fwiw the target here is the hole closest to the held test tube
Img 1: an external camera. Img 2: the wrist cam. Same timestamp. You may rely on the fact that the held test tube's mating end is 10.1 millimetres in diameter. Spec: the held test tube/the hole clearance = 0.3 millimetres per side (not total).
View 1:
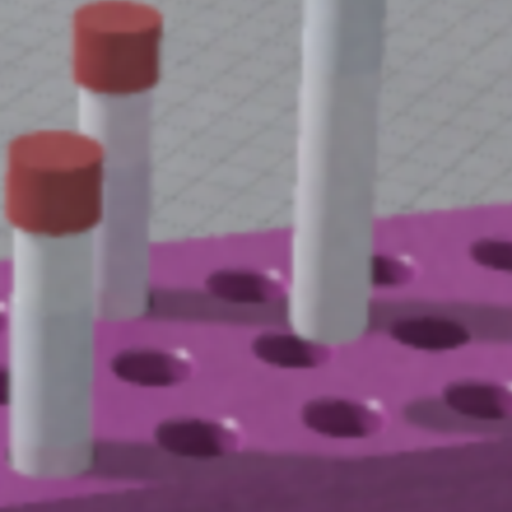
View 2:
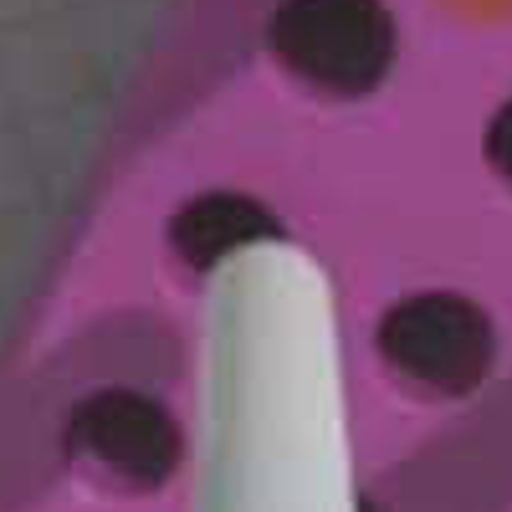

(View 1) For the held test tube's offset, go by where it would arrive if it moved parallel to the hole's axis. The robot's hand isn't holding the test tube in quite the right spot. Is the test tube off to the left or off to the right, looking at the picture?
It's off to the left.
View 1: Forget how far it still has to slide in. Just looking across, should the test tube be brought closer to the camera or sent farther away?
closer
